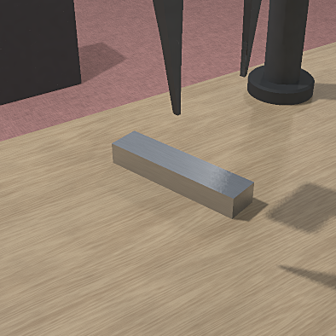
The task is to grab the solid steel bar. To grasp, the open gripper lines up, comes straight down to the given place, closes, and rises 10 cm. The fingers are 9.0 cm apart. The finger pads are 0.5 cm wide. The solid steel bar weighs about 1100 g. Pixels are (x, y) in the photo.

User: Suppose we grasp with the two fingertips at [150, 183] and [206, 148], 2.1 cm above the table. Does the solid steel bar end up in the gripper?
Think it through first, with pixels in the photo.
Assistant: Way in: clear.
The fingers overlap it by 0.4 cm from their tips.
Width at the pads: 3.6 cm
Once gripped, the pads press on it head-on.
Weight: about 1100 g
Center of mass: [179, 171], 0.1 cm horizontally from the middle of where it's gripped
The pads can hold that.
Answer: Yes
